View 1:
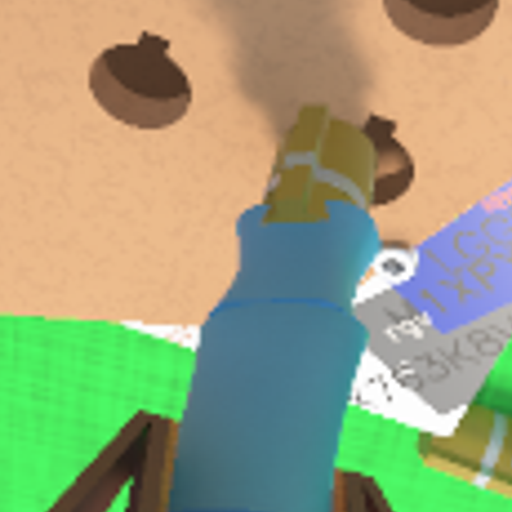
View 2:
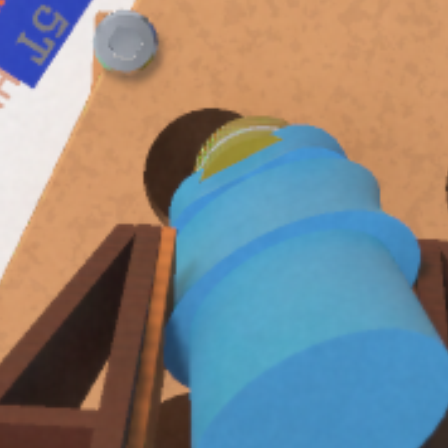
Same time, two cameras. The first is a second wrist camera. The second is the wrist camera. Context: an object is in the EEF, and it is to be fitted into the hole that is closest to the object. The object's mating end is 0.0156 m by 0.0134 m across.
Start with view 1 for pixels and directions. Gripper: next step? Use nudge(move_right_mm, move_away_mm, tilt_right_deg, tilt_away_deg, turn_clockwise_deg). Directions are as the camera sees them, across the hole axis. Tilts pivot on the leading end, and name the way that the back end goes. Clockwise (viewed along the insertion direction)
nudge(4.7, 0.9, 0, 0, 30)
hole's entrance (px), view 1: (361, 167)
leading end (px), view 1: (328, 154)
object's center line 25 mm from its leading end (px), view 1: (295, 286)
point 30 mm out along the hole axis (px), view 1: (325, 330)
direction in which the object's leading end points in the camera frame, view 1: [0.18, -0.64, 0.75]
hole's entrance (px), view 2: (211, 176)
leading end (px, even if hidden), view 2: (257, 180)
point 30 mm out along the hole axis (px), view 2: (217, 224)
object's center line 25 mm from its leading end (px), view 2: (268, 219)
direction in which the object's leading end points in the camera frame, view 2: [-0.08, 0.01, 1.00]
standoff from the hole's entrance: 0.2 mm
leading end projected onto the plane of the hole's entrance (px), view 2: (257, 179)
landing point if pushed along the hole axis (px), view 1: (328, 154)
